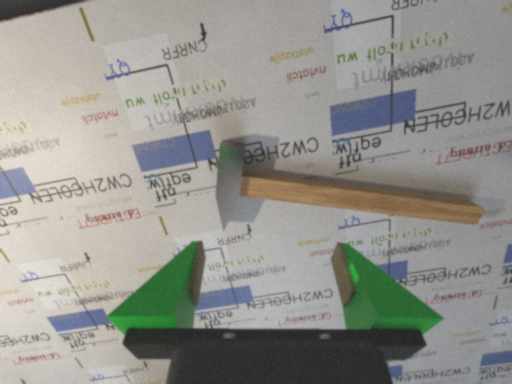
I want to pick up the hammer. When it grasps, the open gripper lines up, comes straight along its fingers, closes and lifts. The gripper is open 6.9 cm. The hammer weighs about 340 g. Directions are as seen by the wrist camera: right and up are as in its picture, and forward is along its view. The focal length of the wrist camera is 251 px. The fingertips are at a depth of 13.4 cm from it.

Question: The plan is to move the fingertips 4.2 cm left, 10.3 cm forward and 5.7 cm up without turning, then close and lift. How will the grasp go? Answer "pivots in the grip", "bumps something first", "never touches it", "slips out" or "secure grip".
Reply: secure grip

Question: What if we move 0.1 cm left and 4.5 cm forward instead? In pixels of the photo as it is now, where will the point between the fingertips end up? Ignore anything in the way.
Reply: [264, 235]

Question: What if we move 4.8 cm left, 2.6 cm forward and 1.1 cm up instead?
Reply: [191, 222]

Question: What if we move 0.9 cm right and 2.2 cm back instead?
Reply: [293, 261]

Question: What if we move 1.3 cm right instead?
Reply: [293, 249]
